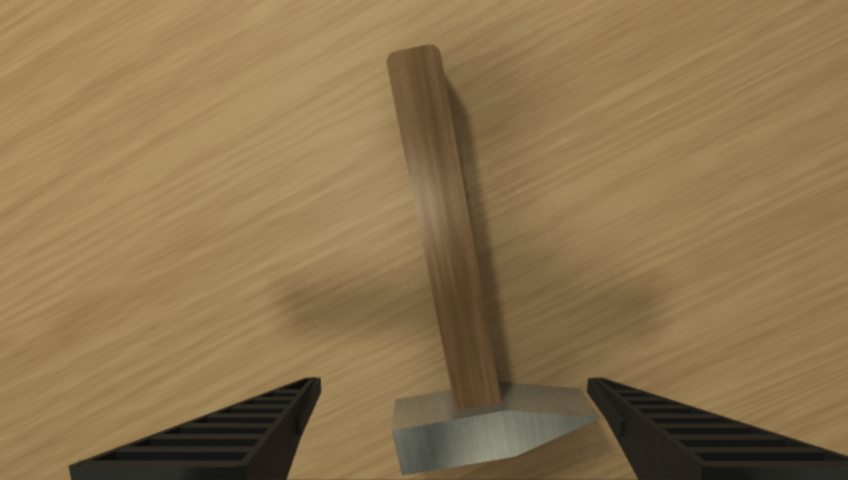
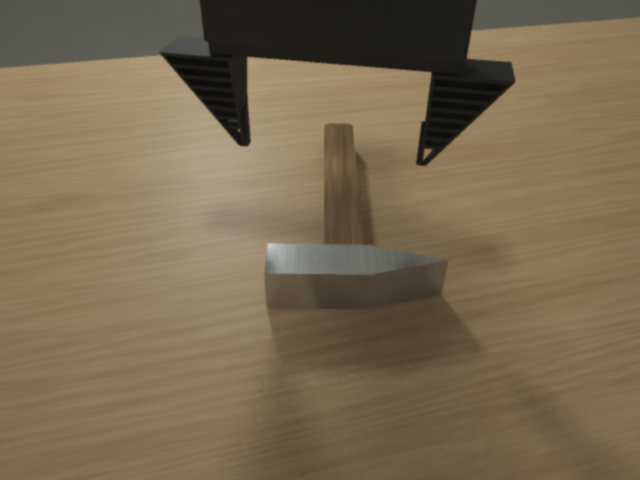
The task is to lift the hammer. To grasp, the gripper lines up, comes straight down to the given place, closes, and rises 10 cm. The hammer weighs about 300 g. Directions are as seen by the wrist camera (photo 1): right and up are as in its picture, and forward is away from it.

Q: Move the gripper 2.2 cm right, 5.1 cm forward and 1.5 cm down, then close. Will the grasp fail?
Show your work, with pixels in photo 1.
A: Open fingertips: (400, 377) and (590, 377)
Their height above the table: 0.7 cm
Way in: clear.
The fingers overlap it by 1.0 cm from their tips.
Width at the pads: 2.0 cm
Once gripped, the pads press on it head-on.
Weight: about 300 g
Center of mass: (471, 405), 1.1 cm horizontally from the middle of where it's gripped
The pads can hold that.
Answer: No
